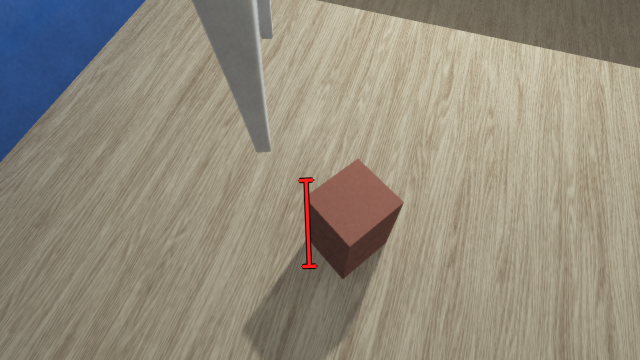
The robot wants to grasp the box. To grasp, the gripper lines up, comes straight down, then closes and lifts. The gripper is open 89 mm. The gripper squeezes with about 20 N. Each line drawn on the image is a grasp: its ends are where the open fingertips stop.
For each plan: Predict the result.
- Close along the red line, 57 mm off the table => It slips out as the fingers close.
